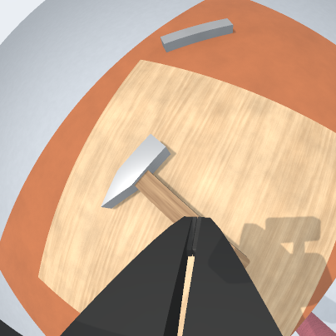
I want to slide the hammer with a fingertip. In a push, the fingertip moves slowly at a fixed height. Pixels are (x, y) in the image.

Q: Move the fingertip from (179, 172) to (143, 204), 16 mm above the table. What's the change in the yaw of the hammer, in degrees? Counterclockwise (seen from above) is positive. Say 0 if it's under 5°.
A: -48
